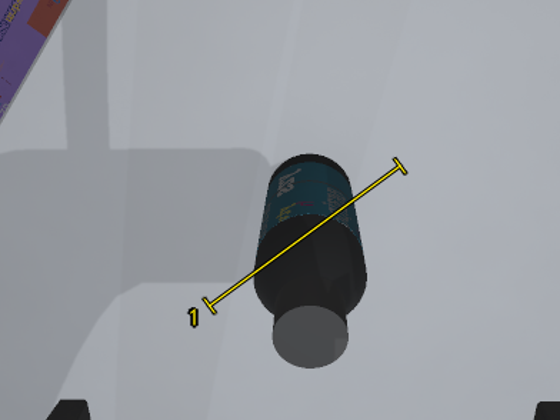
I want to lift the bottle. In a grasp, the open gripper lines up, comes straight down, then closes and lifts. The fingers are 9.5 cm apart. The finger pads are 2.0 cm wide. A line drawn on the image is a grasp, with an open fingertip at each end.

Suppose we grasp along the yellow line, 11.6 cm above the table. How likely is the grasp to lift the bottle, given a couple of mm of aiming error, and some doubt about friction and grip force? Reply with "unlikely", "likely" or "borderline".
unlikely
